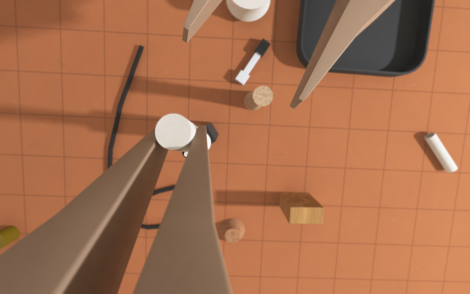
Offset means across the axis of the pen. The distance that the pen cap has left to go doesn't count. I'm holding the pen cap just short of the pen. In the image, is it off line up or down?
up
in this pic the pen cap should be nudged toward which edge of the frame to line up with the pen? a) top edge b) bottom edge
b
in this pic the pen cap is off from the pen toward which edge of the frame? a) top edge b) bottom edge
a
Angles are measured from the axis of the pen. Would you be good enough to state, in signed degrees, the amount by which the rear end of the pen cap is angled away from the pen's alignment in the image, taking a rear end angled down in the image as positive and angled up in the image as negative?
-10°
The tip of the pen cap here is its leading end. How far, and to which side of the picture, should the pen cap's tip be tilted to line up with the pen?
3° to the left
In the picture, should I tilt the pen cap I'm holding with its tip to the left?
Yes
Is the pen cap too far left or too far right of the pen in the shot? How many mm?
Right, 8 mm
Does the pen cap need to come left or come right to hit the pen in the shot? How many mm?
Left, 8 mm
